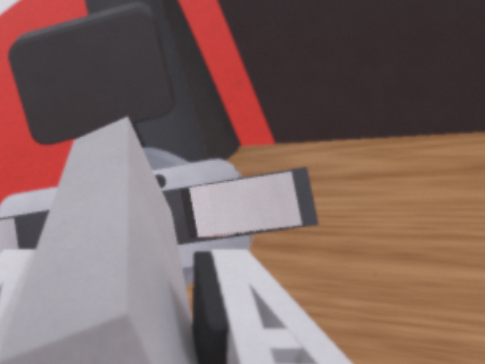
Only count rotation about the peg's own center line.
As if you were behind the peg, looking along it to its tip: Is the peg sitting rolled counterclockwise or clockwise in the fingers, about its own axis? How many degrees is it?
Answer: counterclockwise, 23.1 deg
